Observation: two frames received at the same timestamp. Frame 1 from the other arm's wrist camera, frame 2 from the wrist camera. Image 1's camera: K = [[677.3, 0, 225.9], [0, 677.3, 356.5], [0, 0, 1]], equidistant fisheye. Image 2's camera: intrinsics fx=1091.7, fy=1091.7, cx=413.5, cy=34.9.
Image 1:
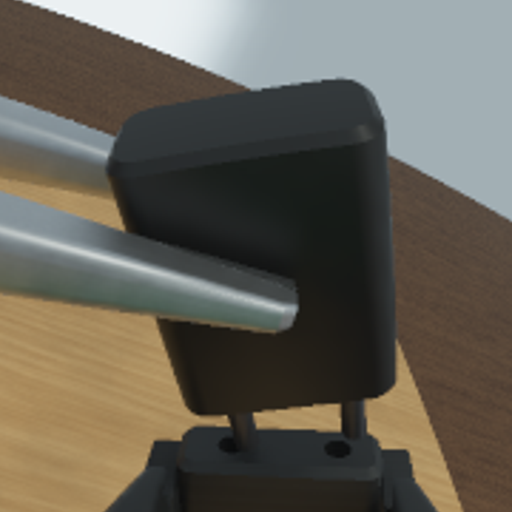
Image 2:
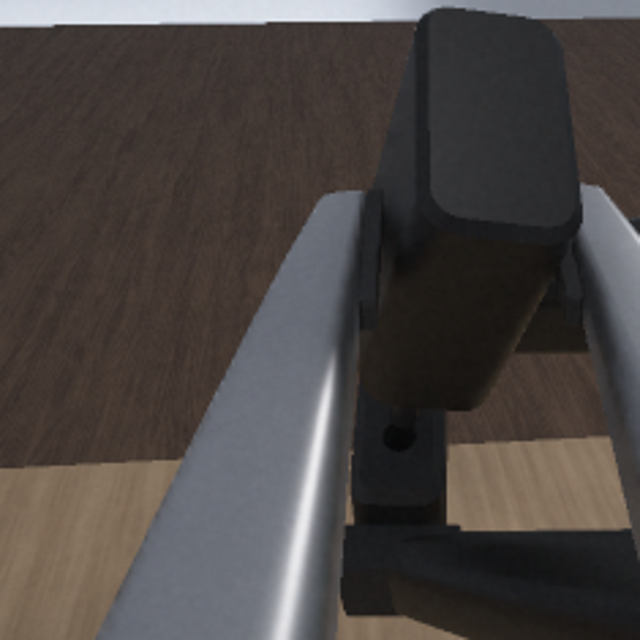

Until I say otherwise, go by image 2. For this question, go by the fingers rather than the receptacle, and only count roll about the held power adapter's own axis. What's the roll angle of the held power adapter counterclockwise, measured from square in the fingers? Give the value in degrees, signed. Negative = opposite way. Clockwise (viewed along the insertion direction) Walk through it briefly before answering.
Across its tip, its midline runs from [389, 354] to [416, 357]
Square in the fingers, that would run from [389, 354] to [416, 356]
So it's rolled about 1° clockwise
Final answer: -1
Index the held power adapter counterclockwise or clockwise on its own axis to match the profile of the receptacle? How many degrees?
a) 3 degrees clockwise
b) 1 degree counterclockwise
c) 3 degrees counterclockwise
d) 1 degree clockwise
a
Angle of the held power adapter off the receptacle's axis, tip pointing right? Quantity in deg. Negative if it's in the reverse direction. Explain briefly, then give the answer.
Tip at [402, 355]
50 mm back along its center line: [476, 163]
If it were straight, that would be at [386, 111]
The difference has a component of 83.9 px right
At about 8.14 px/mm, that's 83.9 / 8.14 = 10.3 mm
Its tail end leans asin(10.3 / 50) = 12° that way, so its tip points left
Final answer: -12
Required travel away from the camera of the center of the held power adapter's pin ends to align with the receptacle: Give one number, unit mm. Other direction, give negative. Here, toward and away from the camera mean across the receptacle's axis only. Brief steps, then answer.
Image 2: tip at [402, 355], receptacle at [402, 379]
Image 1: tip at [301, 438], receptacle at [284, 446]
Let g be the gap along the axis, d the offset away from image 2's camera, and s the offset to the right in image 2
s ≈ 0.3 mm
In image 2 it looks 3.5 mm out along the axis: 0.57 g + 0.82 d = 3.5
In image 1 it looks 1.6 mm out along the axis: 0.78 g + 0.06 d - 0.63 s = 1.6
Solving: g = 2.1 mm, d = 2.8 mm
Final answer: -2.8
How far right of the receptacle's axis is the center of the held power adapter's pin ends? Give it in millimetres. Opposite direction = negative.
0.3
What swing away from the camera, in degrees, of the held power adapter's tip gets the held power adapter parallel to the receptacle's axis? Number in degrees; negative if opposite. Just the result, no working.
-10
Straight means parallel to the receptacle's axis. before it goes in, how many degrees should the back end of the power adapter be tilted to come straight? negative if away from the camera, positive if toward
-10°
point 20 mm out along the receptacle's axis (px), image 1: [288, 350]
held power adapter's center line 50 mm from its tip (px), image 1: [255, 190]
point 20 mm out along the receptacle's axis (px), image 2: [396, 295]
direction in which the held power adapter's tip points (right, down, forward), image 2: [-0.18, 0.67, 0.72]
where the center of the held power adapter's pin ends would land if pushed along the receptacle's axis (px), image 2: [403, 364]
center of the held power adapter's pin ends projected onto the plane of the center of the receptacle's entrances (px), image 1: [300, 447]
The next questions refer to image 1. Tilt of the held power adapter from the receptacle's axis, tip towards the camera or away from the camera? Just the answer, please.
away
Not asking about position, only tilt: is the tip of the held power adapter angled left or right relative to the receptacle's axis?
right
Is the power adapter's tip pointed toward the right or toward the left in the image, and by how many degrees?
Toward the right, 8°
